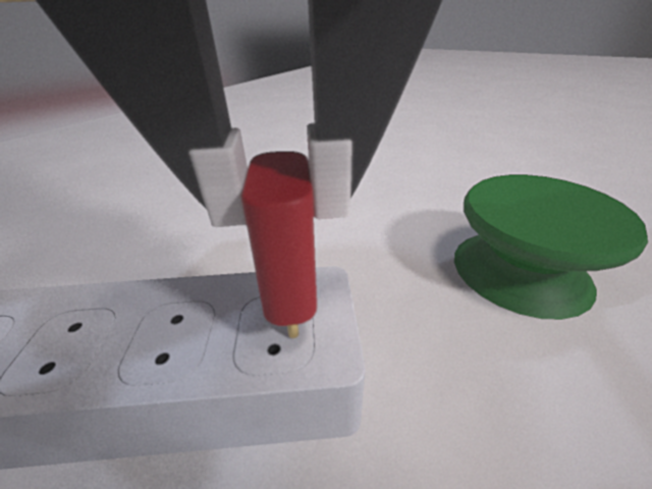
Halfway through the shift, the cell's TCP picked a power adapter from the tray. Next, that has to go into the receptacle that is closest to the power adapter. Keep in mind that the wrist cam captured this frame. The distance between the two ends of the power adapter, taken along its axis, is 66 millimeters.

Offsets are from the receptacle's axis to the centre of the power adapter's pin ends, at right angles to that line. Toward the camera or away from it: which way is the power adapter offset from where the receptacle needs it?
Away
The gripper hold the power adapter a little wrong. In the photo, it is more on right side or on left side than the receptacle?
Right side
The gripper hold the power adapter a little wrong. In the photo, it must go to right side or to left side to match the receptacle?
Left side
